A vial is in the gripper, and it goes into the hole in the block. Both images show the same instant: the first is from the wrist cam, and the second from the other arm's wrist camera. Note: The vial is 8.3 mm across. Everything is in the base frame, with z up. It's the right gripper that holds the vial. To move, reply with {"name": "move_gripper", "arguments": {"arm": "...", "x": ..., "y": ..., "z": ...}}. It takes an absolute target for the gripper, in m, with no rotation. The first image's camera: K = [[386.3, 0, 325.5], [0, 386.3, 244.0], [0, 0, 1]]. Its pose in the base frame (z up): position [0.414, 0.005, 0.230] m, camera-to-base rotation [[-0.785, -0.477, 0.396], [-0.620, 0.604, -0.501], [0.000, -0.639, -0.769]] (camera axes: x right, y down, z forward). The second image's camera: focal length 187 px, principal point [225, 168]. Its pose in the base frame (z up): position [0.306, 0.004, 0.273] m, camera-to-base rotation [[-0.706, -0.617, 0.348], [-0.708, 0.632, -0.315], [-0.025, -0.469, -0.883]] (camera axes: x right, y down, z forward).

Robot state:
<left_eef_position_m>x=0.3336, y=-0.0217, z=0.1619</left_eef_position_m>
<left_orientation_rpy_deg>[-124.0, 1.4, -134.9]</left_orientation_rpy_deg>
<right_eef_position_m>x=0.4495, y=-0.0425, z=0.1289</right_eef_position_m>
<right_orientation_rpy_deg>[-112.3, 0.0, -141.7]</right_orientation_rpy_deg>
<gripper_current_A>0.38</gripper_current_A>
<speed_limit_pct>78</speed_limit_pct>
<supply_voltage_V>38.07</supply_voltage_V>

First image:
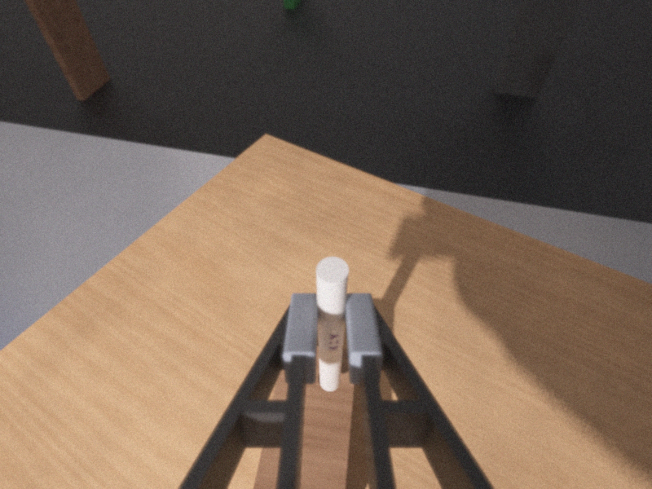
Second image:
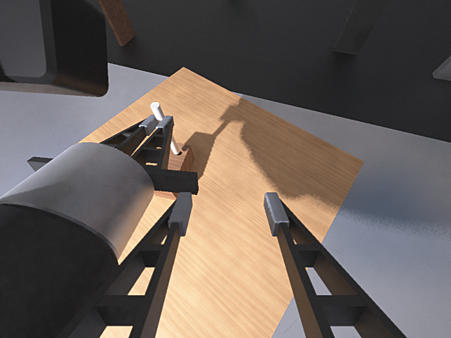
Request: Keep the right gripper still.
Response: {"name": "move_gripper", "arguments": {"arm": "right", "x": 0.4495, "y": -0.0425, "z": 0.1289}}
